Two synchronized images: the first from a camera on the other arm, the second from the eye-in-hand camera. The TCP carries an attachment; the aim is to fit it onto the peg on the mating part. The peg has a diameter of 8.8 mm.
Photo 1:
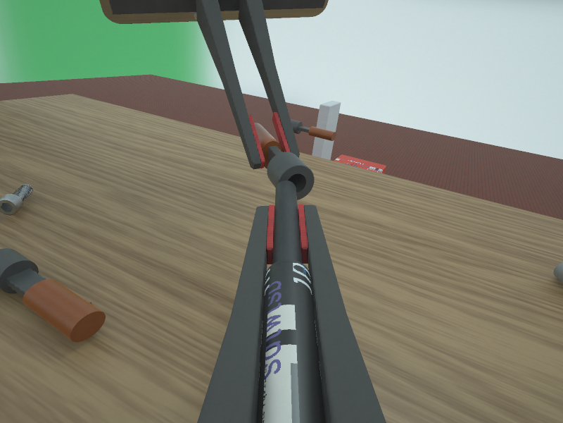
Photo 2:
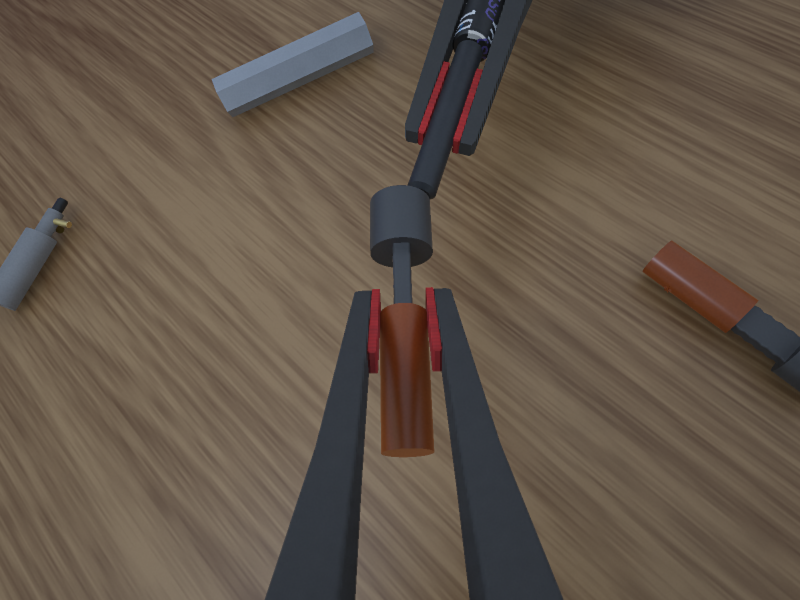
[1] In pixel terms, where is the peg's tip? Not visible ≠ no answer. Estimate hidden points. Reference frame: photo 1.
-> (285, 188)
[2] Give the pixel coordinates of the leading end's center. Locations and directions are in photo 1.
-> (296, 183)
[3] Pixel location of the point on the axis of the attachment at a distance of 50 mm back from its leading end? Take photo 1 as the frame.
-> (264, 146)
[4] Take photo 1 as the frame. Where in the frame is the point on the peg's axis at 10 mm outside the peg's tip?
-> (285, 179)
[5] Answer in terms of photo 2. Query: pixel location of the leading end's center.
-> (400, 202)
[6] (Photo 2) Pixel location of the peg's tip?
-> (420, 194)
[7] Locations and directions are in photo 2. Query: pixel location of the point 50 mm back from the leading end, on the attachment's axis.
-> (405, 371)
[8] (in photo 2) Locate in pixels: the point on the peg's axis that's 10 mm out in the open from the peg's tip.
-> (410, 223)
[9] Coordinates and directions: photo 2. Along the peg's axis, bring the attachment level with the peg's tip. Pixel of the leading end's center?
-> (404, 190)
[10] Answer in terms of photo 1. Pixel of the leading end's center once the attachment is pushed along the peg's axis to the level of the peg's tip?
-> (296, 187)
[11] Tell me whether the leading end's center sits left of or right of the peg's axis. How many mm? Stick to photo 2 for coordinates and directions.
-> Left, 4.7 mm
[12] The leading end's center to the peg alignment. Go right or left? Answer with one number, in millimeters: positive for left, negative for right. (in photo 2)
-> -4.7
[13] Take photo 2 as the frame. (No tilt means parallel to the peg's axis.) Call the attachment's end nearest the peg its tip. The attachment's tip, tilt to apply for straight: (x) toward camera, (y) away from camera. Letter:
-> x
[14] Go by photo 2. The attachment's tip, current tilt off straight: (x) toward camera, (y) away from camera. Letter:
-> y
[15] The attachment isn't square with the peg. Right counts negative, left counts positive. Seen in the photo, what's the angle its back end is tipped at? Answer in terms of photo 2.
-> -18°
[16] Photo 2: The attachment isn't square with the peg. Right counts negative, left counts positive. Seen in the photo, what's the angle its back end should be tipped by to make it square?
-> 18°
